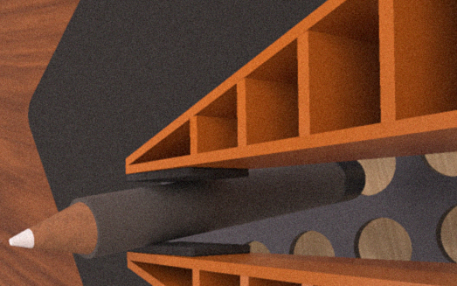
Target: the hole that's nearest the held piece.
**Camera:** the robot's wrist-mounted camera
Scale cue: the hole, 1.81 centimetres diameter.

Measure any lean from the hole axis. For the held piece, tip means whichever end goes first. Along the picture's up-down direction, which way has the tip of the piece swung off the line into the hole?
Upward
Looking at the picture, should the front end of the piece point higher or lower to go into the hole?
lower
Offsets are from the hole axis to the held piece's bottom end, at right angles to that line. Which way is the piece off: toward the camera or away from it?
Toward the camera, 4.6 mm.
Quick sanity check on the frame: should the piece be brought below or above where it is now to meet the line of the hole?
Above
